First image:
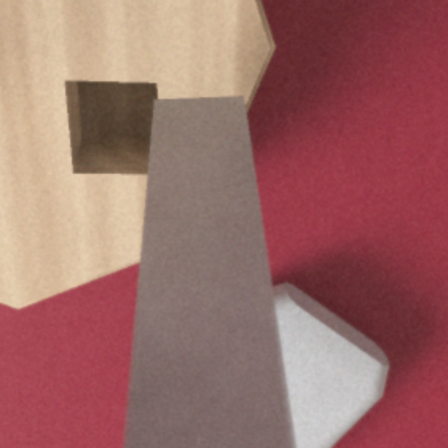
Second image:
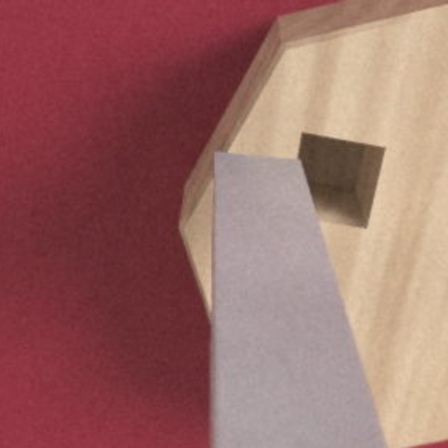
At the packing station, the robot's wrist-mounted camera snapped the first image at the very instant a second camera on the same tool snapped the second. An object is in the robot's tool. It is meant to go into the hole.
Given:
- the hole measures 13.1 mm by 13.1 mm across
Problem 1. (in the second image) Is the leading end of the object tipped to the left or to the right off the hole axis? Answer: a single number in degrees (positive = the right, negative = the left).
-2

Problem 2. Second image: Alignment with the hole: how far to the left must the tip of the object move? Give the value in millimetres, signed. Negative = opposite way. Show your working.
Leading end at (254, 197), hole at (335, 182)
Gap along the axis ≈ 8.7 mm
Pushed straight in, it lands at (254, 176)
Its miss has a component of 80.0 px to the left
Scale that way ≈ 6.41 px/mm
Offset = 80.0 / 6.41 = 12.5 mm
=> -12.5

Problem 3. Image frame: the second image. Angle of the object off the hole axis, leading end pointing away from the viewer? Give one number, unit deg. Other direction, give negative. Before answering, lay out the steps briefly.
Leading end at (254, 197)
50 mm back along its center line: (275, 357)
If it were straight, that would be at (259, 382)
The difference has a component of 21.8 px toward the viewer
At about 8.71 px/mm, that's 21.8 / 8.71 = 2.5 mm
Its rear end leans asin(2.5 / 50) = 3° that way, so its leading end points away from the viewer
=> 3

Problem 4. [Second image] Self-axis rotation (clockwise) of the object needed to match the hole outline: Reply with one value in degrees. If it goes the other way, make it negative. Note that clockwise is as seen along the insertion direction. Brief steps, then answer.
Across its leading end, its midline runs from (217, 193) to (291, 200)
Matched to the hole, that would run from (217, 191) to (291, 202)
So it's rolled about 4° anticlockwise
=> 4

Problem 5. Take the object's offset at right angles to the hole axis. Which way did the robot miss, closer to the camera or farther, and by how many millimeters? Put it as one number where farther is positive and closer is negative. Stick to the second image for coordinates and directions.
-2.6 mm

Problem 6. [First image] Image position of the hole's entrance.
(113, 129)

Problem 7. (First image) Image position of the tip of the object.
(201, 141)

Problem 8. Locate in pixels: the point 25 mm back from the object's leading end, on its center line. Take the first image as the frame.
(204, 220)

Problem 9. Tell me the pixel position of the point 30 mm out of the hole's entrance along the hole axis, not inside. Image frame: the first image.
(102, 205)

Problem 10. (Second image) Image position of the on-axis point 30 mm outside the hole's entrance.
(355, 265)

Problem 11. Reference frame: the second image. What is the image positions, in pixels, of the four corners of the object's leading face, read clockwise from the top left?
(218, 155), (295, 162), (288, 236), (215, 230)

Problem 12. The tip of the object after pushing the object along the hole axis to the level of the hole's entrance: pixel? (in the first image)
(199, 122)
